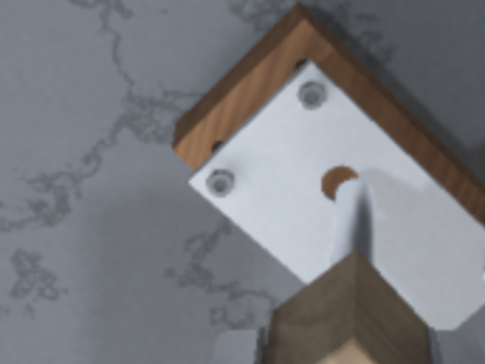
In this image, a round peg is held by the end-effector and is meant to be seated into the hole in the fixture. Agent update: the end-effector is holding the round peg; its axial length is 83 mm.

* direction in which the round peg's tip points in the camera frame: [0.08, -0.31, 0.95]
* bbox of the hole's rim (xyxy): [320, 165, 360, 202]
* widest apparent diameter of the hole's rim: 40 px
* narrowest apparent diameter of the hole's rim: 36 px
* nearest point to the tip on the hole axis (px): x=346, y=205
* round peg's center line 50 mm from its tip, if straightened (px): x=392, y=314
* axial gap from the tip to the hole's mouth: 0.0122 m
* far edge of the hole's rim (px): x=345, y=201
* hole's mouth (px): x=340, y=184
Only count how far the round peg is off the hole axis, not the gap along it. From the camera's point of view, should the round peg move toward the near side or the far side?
Toward the far side.
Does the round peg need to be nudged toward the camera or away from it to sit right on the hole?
Away from it
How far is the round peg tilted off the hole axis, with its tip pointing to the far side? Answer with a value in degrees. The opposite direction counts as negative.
4.4
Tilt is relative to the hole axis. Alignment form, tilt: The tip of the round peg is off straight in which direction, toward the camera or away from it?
The tip is off straight by 4.4° away from the camera.
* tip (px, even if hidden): x=355, y=197
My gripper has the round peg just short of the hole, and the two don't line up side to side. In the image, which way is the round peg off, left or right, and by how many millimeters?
Right, 2.5 mm
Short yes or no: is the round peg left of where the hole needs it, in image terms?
No
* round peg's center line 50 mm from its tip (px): x=350, y=306
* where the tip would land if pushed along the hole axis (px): x=348, y=175
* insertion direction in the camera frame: [-0.07, -0.34, 0.94]
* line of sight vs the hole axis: 25.2°
